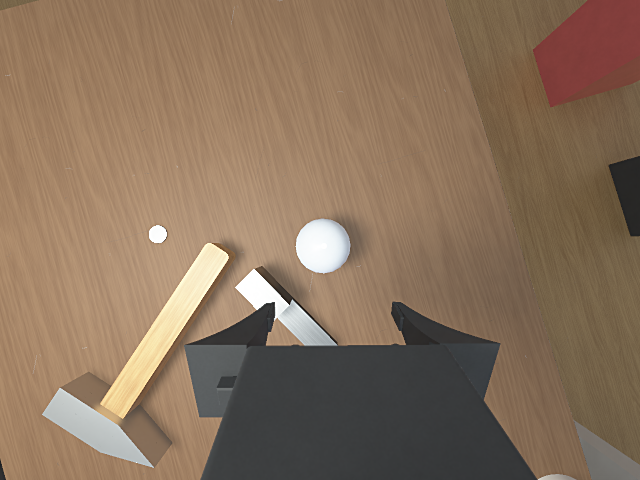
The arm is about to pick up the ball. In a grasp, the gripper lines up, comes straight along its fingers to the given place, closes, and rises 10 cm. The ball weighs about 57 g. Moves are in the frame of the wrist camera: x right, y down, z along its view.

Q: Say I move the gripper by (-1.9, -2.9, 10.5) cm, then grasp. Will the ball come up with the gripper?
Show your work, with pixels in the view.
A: Open fingertips: (274, 250) and (341, 250)
Their height above the table: 4.0 cm
Way in: a finger hits the ball at (343, 251).
Answer: No.

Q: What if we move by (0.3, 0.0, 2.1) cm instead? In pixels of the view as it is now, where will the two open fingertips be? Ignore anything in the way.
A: (285, 299) and (386, 298)

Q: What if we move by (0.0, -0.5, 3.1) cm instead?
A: (283, 289) and (378, 289)

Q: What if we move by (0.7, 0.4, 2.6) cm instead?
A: (293, 303) and (391, 303)

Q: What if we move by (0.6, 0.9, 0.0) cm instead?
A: (285, 323) and (400, 323)
